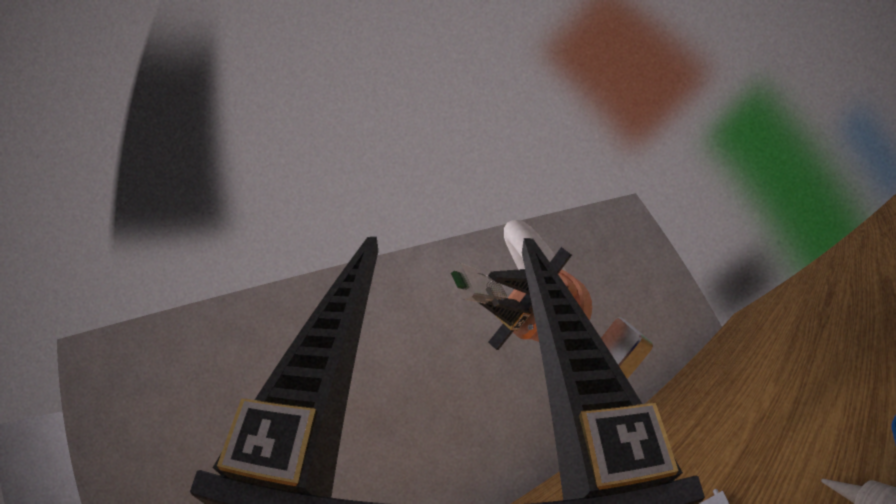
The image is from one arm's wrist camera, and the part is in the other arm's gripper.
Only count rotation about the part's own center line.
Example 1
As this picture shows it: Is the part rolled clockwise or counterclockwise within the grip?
Clockwise
